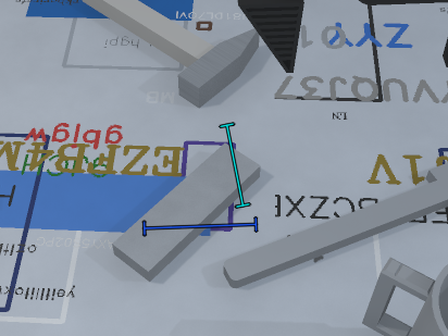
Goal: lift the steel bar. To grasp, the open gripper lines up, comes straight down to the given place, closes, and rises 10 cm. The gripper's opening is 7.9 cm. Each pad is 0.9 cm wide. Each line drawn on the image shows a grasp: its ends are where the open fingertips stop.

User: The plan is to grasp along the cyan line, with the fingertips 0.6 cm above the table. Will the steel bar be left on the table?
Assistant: Yes
